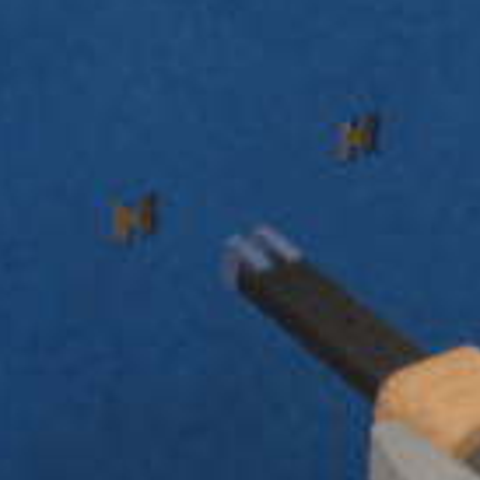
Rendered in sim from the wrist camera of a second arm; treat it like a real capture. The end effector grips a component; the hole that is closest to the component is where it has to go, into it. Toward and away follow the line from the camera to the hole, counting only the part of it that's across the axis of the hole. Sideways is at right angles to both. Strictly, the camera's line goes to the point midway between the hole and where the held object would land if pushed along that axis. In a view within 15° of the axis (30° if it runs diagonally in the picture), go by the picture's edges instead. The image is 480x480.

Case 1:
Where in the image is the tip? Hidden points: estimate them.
(243, 253)
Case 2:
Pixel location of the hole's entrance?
(136, 221)
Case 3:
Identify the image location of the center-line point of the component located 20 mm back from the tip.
(336, 327)
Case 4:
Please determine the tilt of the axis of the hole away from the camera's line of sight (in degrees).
45
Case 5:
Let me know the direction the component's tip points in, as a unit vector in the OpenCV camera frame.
[-0.51, -0.48, 0.71]
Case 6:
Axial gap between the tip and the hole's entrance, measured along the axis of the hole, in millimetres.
23 mm
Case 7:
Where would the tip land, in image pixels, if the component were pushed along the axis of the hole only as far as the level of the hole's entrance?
(140, 181)
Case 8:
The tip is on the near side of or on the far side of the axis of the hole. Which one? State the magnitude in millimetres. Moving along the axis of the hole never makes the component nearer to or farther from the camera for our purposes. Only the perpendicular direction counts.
4 mm to the near side
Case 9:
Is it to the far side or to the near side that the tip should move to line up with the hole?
far side
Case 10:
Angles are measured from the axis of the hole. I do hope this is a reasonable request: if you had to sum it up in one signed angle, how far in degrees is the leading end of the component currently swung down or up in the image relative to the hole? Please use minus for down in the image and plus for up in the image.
+3°
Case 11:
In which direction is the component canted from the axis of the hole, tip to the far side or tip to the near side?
far side
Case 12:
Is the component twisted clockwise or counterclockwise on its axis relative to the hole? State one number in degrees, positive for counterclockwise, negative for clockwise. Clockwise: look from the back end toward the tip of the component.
-1
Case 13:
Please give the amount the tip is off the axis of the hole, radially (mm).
6
